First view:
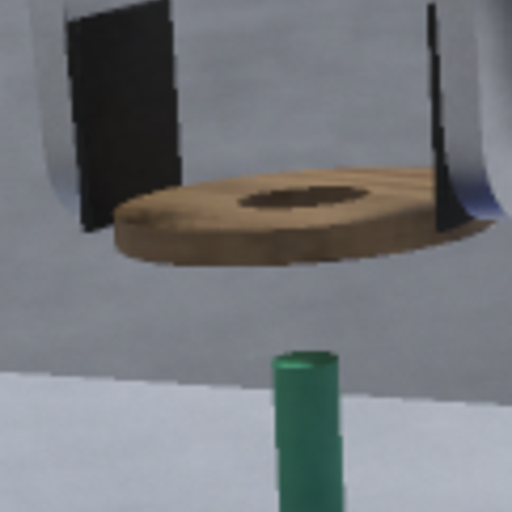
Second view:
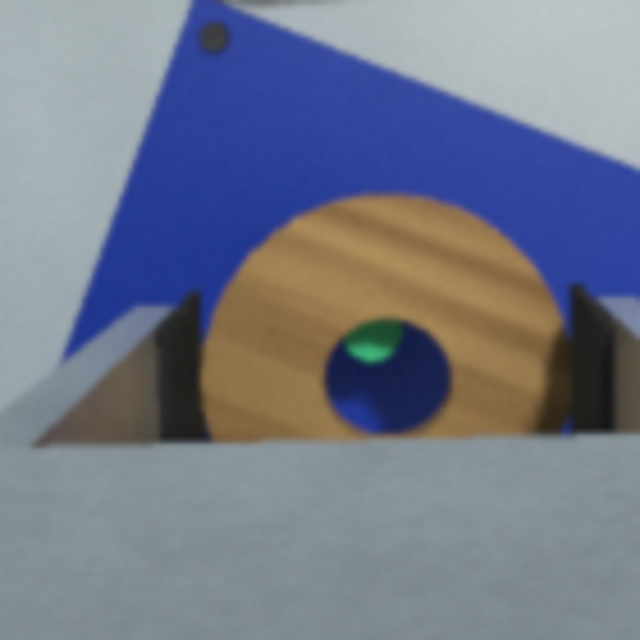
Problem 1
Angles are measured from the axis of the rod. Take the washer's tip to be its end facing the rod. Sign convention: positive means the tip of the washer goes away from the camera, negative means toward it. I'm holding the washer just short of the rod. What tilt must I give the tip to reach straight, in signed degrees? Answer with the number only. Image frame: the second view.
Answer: -4
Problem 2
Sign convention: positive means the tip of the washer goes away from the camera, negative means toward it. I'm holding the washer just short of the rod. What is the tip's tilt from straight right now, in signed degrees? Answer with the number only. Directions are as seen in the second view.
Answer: 4
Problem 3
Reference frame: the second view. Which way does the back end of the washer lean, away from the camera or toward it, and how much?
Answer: Toward the camera, 4 degrees.
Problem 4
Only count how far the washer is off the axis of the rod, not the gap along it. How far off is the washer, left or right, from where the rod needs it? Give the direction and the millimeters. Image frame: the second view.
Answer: 1.2 mm right
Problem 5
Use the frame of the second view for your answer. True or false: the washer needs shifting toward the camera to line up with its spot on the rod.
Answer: True
